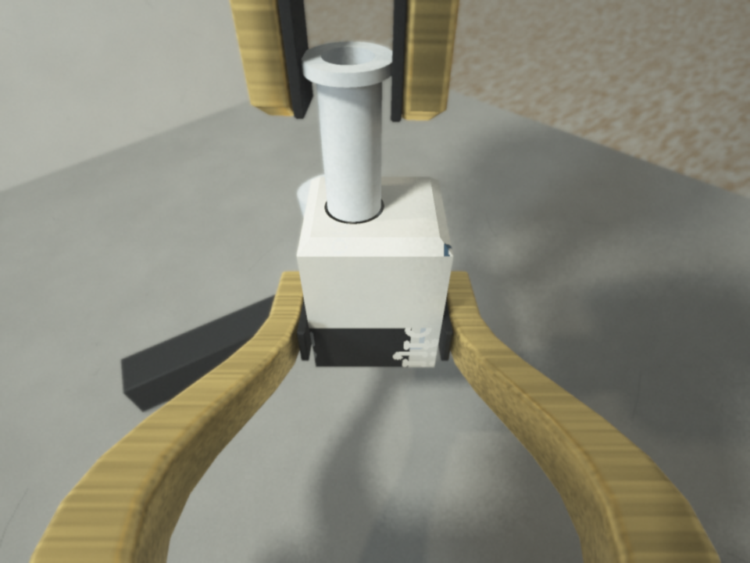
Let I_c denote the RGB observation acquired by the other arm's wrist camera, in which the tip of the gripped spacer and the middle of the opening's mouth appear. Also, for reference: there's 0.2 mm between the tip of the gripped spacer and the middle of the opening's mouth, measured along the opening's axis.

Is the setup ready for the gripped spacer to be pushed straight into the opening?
Yes. It's lined up and straight, so slide it straight in.
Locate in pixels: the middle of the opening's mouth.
[354, 205]
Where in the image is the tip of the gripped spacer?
[354, 205]
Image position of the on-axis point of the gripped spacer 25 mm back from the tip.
[348, 72]
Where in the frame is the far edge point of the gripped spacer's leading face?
[353, 190]
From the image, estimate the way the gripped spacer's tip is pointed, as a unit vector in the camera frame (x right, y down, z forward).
[0.00, 0.71, 0.71]
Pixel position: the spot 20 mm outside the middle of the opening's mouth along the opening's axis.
[350, 105]
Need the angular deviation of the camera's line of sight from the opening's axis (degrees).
54.9 degrees
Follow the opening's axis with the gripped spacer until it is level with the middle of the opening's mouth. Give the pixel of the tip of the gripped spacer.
[354, 205]
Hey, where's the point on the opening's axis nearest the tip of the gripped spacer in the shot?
[354, 205]
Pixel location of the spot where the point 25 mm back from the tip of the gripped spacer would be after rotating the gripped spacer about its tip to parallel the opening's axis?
[348, 72]
